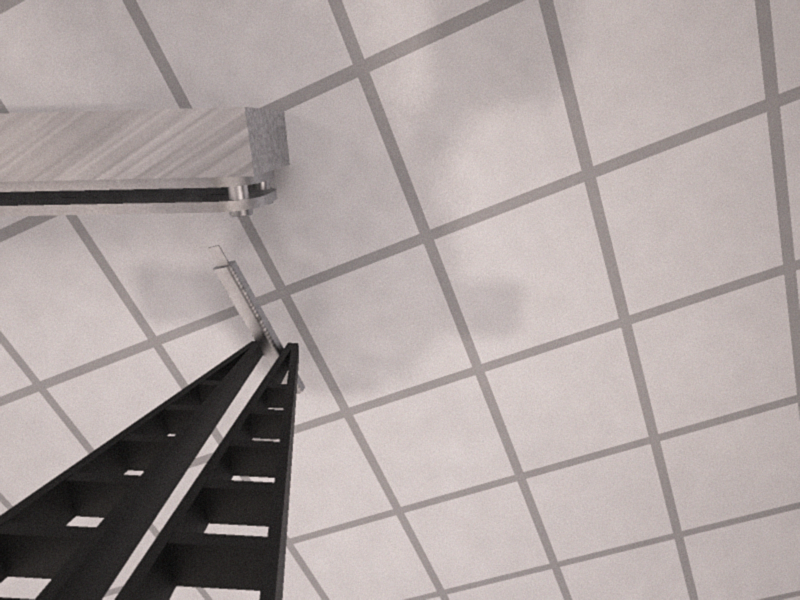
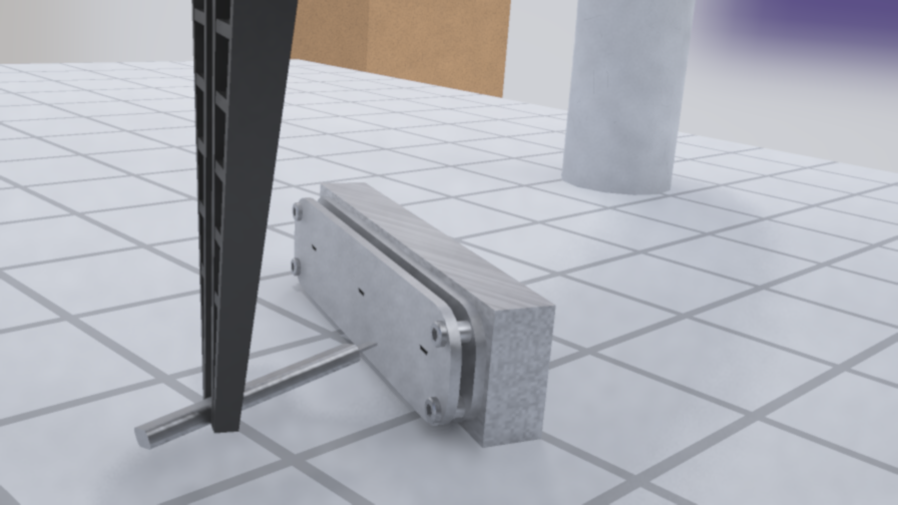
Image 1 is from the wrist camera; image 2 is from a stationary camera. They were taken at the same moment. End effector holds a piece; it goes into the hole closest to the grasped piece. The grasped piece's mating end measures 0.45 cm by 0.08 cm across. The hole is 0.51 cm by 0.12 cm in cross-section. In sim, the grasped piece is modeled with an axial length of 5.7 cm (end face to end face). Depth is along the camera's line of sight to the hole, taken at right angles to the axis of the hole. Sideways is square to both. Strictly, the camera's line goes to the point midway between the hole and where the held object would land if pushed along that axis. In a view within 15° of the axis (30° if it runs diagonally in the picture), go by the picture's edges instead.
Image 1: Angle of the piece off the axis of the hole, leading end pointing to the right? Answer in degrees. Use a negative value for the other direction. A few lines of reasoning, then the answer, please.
Leading end at (213, 246)
30 mm back along its center line: (260, 329)
If it were straight, that would be at (230, 340)
The difference has a component of 31.8 px to the right
At about 3.35 px/mm, that's 31.8 / 3.35 = 9.5 mm
Its back end leans asin(9.5 / 30) = 18° that way, so its leading end points to the left
=> -18

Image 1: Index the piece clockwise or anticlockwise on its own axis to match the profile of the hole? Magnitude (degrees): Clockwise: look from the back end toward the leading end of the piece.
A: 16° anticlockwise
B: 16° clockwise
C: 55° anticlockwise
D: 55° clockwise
B

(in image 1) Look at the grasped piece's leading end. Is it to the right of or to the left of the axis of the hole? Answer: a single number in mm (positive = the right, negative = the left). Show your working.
Leading end at (213, 246), hole at (218, 204)
Gap along the axis ≈ 11.7 mm
Pushed straight in, it lands at (206, 205)
Its miss has a component of 12.3 px to the left
Scale that way ≈ 3.83 px/mm
Offset = 12.3 / 3.83 = 3.2 mm
=> -3.2

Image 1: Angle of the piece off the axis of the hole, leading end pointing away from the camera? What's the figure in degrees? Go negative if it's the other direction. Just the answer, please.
-1

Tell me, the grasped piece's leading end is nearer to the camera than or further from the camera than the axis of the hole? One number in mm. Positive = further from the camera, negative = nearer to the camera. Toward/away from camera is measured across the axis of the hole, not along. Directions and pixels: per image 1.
-0.4
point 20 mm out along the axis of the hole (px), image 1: (229, 271)
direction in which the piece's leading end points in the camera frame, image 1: [-0.31, -0.83, -0.47]
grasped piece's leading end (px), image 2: (372, 343)
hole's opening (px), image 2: (423, 350)
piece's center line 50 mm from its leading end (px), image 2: (173, 425)
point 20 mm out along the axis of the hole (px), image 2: (342, 358)
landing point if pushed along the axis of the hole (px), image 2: (419, 338)

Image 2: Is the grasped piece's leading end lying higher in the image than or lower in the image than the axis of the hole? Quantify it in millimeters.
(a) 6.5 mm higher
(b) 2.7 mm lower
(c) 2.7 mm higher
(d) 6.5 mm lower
c

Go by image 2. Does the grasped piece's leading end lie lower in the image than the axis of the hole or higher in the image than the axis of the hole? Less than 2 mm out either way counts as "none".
higher

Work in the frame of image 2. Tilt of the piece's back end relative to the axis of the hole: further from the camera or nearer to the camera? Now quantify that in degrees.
nearer, 12°
